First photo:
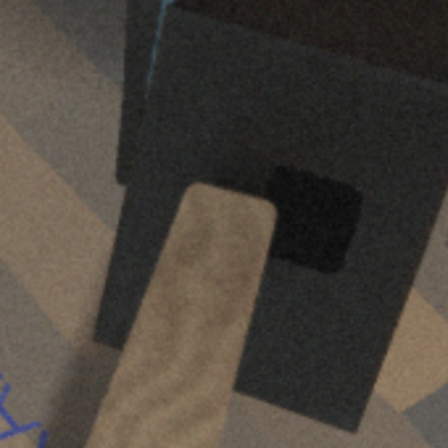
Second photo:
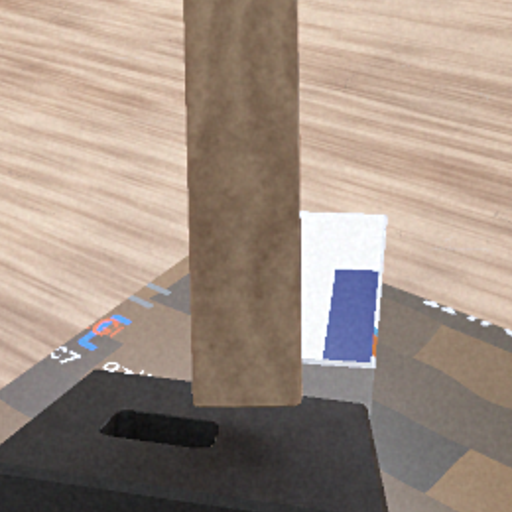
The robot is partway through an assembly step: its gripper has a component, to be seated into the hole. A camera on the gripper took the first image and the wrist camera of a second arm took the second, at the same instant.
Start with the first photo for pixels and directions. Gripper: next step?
Swing the component's back end 6.9° left and 7.3° up in the image, pivoting on its tip. Move the component 8.8 mm right and 1.4 mm up in the image. Then slide it straight in.
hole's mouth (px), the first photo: [305, 221]
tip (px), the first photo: [223, 231]
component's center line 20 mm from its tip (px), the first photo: [194, 321]
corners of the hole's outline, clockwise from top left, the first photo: [271, 161], [367, 191], [338, 279], [247, 249]
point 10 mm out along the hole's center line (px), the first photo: [286, 251]
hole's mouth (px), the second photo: [161, 427]
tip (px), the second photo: [249, 401]
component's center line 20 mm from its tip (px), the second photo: [245, 204]
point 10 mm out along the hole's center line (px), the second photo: [171, 331]
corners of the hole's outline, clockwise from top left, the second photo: [119, 408], [221, 422], [209, 449], [95, 433]
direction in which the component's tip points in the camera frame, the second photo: [0.03, 0.99, 0.10]
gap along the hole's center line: 3.3 mm
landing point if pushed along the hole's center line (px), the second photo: [245, 431]
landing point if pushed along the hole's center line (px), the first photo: [230, 222]
